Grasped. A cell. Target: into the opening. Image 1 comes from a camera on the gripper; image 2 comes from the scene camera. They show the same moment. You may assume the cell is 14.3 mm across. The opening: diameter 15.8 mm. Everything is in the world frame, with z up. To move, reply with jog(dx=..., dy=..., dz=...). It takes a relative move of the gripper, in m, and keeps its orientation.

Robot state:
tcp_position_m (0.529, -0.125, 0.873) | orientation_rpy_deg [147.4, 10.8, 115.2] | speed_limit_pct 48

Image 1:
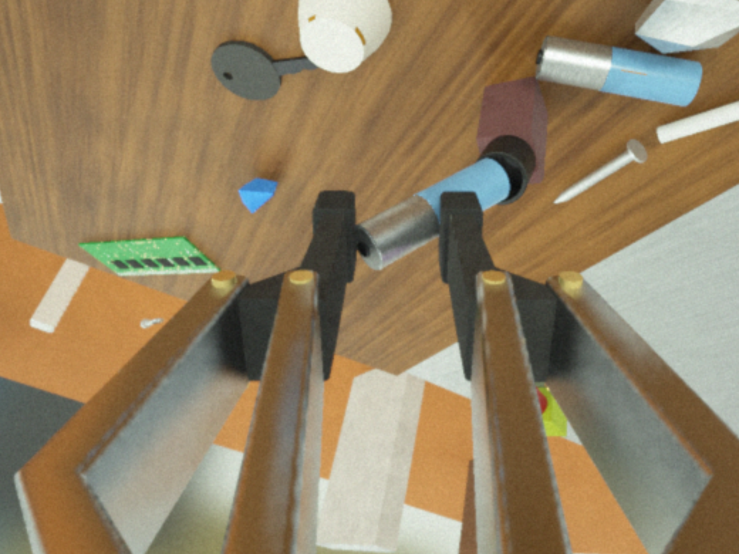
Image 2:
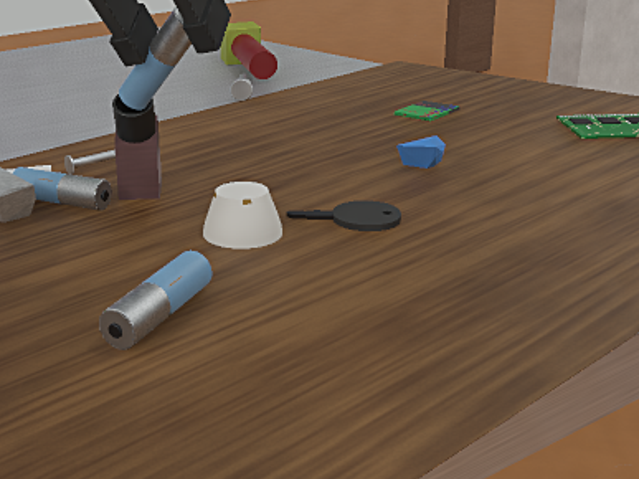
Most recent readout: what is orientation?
[147.4, 10.8, 115.2]
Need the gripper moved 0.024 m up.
jog(dx=0.000, dy=0.000, dz=0.024)
